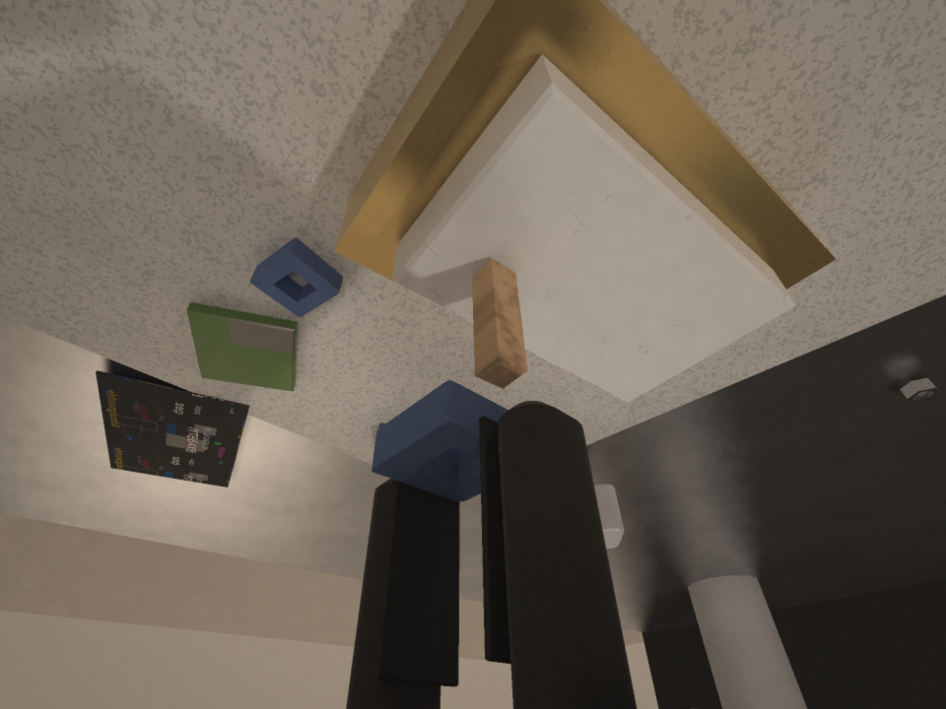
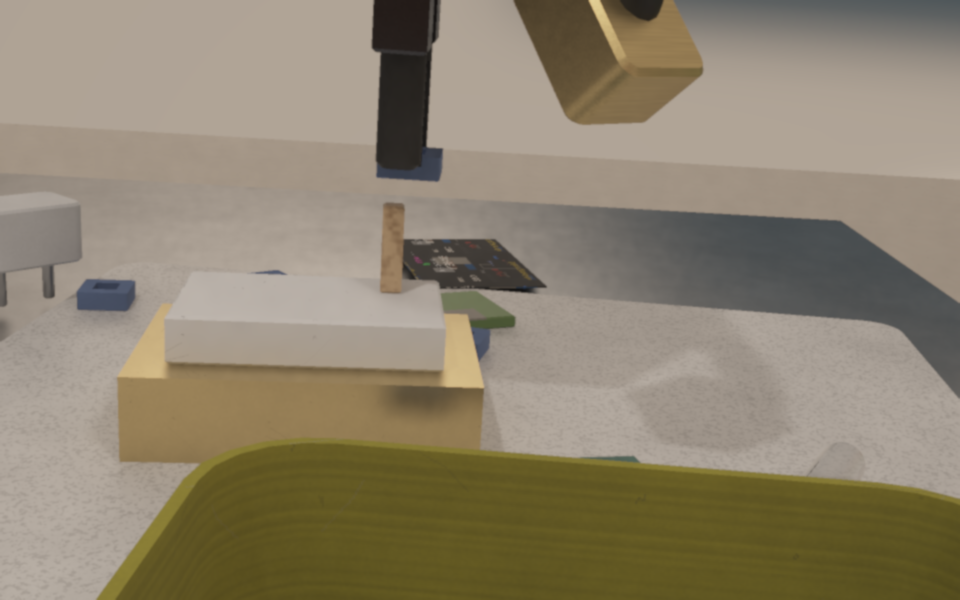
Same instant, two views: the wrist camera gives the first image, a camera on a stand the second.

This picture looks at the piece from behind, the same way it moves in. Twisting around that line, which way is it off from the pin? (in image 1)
Clockwise.
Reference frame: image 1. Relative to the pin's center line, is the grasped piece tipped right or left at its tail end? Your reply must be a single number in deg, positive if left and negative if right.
0
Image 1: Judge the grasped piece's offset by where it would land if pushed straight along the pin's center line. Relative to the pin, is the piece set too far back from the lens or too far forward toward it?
Too far back from the lens, 2.4 mm.
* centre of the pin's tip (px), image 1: (501, 376)
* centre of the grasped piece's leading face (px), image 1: (456, 426)
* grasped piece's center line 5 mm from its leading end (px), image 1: (455, 455)
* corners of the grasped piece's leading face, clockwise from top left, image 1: (374, 430), (449, 377), (538, 423), (461, 465)
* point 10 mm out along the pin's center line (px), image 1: (505, 429)
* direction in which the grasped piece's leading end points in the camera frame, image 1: [-0.02, -0.76, 0.65]
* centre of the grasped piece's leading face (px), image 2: (409, 174)
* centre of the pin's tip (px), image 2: (394, 204)
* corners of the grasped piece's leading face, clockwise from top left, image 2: (381, 167), (442, 171), (439, 182), (375, 178)
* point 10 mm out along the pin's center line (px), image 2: (395, 170)
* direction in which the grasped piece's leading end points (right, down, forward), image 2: [-0.06, 0.96, 0.28]
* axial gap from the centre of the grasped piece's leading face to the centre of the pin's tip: 7.8 mm
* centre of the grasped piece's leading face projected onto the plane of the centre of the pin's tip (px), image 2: (408, 200)
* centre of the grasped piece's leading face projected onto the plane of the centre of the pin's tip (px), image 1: (456, 387)
